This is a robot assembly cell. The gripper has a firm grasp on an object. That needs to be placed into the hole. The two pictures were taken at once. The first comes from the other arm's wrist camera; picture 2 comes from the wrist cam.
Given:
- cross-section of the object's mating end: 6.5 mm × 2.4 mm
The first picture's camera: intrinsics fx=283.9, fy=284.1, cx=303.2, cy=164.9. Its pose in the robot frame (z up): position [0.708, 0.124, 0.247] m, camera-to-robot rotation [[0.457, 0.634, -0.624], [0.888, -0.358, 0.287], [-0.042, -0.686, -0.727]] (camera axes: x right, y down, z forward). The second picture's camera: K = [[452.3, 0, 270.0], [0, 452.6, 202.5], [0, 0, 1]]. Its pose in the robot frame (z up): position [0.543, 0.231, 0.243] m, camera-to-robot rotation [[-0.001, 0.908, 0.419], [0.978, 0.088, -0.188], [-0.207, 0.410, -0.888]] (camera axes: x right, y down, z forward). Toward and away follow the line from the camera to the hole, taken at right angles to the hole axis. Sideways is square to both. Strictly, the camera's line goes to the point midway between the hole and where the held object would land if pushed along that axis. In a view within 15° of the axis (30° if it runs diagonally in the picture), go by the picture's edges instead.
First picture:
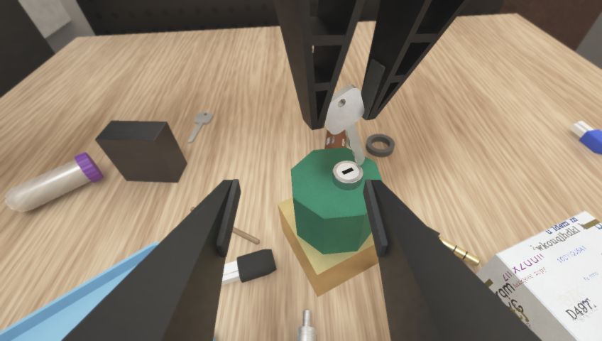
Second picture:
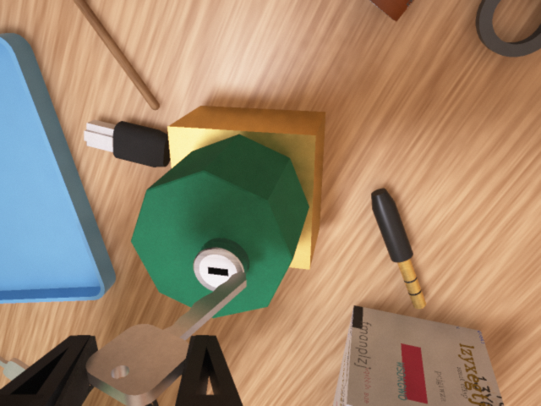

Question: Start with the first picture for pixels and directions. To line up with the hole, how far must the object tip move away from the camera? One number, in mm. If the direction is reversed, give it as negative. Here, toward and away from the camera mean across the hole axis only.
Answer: -5.9

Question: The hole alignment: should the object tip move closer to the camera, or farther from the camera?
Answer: closer

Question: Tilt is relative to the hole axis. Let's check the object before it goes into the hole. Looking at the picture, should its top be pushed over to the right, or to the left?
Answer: Right

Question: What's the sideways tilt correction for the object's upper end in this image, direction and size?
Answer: Right, 15°

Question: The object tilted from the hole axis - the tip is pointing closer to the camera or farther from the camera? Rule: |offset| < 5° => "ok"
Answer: farther

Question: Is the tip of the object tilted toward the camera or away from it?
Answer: away
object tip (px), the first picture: [360, 163]
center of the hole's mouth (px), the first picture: [347, 171]
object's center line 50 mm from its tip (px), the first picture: [338, 99]
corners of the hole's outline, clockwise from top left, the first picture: [341, 171], [351, 167], [354, 170], [343, 174]
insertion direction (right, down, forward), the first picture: [0.04, 0.69, 0.73]
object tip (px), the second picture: [243, 275]
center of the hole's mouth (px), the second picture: [218, 271]
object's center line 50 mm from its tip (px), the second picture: [117, 381]
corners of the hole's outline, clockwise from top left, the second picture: [207, 266], [228, 269], [228, 276], [208, 273]
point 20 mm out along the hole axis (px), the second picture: [195, 310]
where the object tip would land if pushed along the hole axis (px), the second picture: [244, 272]
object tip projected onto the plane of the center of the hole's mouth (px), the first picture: [359, 164]
